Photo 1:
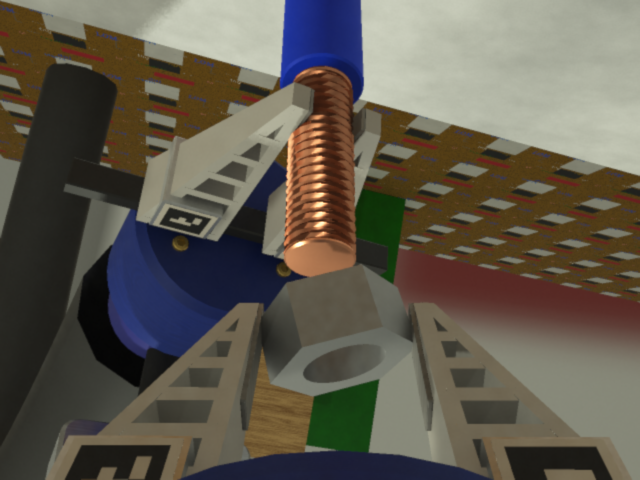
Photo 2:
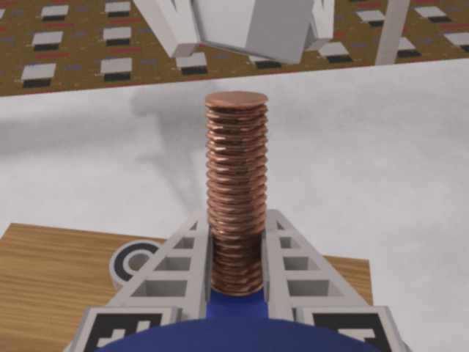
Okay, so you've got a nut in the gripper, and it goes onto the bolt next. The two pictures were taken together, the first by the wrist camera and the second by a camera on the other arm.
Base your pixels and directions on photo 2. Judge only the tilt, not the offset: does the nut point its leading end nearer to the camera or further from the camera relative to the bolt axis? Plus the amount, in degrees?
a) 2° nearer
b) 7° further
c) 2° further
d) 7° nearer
d
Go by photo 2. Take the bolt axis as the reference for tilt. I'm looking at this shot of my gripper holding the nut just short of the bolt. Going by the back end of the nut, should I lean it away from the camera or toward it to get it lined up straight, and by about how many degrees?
Toward the camera, 7°
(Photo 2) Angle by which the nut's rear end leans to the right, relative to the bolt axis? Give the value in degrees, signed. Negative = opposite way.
+13
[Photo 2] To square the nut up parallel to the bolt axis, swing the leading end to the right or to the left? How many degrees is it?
right, 13°
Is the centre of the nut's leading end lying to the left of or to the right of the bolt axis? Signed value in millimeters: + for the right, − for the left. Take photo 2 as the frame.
+1.5
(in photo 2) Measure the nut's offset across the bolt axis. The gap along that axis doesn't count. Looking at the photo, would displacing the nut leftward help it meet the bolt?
Yes
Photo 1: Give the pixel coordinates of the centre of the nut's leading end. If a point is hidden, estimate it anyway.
[327, 303]
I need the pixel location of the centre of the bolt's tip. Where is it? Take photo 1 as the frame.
[319, 260]
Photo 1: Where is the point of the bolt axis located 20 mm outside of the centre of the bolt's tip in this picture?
[318, 348]
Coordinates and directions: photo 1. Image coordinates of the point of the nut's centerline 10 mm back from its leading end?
[340, 347]
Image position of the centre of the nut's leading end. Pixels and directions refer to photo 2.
[242, 52]
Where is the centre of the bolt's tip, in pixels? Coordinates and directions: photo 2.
[236, 95]
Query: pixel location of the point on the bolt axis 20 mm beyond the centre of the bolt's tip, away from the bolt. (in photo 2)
[236, 8]
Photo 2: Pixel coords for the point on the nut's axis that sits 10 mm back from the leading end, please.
[252, 8]
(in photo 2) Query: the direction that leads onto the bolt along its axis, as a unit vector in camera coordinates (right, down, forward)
[0.00, 0.94, 0.33]
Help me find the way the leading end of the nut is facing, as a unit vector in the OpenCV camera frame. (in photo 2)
[-0.22, 0.95, 0.21]
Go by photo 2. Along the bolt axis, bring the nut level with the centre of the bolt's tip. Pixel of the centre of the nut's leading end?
[242, 95]
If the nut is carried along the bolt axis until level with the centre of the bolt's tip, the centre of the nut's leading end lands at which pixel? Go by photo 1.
[327, 260]
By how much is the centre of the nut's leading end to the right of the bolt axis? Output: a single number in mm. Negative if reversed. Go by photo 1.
+1.7
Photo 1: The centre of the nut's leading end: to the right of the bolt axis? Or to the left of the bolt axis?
right
